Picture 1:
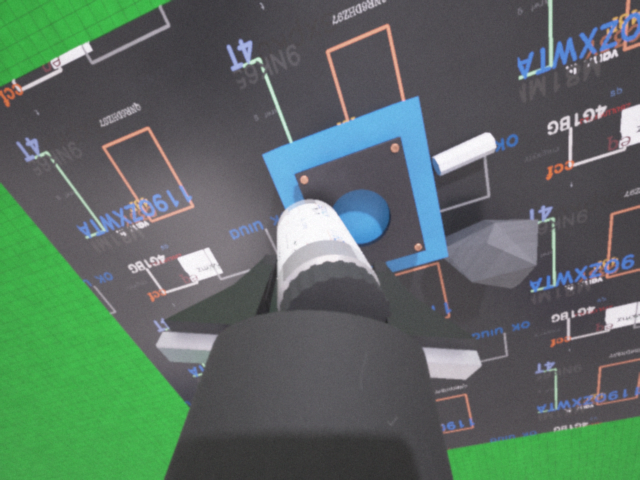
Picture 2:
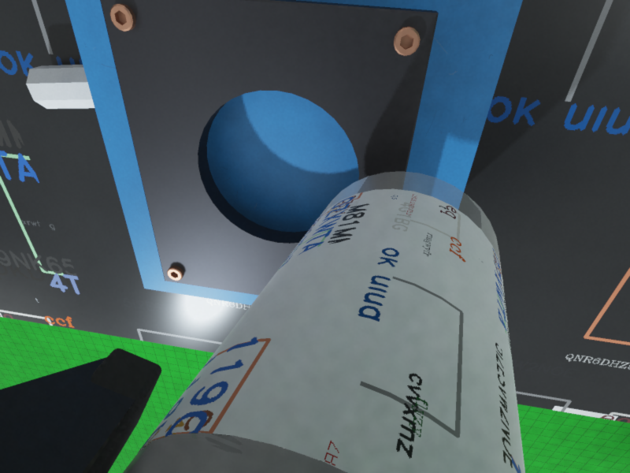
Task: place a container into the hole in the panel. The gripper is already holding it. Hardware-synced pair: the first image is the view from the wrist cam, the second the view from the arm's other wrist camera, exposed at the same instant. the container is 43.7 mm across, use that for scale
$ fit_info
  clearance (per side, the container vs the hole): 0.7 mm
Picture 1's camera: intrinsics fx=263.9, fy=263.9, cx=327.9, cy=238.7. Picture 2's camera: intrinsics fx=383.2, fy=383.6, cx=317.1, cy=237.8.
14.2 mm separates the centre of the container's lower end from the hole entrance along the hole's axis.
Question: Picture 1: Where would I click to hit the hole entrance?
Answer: [360, 219]

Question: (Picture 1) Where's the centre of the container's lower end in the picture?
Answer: [309, 229]

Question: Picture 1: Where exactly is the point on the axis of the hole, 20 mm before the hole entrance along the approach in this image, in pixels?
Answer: [363, 229]

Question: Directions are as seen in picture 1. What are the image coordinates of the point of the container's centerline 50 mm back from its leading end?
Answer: [319, 263]

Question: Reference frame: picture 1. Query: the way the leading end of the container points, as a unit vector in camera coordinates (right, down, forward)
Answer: [-0.17, -0.40, 0.90]

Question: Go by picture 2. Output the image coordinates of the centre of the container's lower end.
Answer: [402, 252]

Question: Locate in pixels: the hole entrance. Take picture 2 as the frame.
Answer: [276, 175]

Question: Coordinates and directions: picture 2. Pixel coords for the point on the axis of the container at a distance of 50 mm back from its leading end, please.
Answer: [349, 428]

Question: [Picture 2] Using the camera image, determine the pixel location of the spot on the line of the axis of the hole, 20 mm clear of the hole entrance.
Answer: [255, 212]

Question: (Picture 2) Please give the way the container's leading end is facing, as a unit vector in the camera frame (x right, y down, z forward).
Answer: [0.33, -0.47, 0.82]

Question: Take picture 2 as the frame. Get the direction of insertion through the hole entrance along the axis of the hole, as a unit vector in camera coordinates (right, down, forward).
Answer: [0.16, -0.56, 0.81]

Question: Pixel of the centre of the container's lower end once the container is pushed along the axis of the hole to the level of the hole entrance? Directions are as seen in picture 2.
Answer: [400, 222]

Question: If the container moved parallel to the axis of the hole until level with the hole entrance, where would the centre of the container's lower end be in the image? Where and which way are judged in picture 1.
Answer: [310, 222]

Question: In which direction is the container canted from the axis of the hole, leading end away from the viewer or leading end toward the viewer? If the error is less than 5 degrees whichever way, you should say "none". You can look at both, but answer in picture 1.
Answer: none

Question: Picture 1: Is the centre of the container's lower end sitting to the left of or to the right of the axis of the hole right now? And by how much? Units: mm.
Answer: Left, 36.9 mm

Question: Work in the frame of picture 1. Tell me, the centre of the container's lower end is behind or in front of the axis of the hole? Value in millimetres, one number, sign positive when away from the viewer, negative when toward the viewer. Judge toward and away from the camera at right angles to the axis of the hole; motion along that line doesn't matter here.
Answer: 1.5

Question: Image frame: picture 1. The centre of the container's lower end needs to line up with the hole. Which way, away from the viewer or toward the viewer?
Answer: Toward

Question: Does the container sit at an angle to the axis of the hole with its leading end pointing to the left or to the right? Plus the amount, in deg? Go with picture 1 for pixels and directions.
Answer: Left, 11 degrees

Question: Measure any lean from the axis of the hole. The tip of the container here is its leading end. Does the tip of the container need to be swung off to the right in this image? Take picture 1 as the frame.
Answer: Yes.
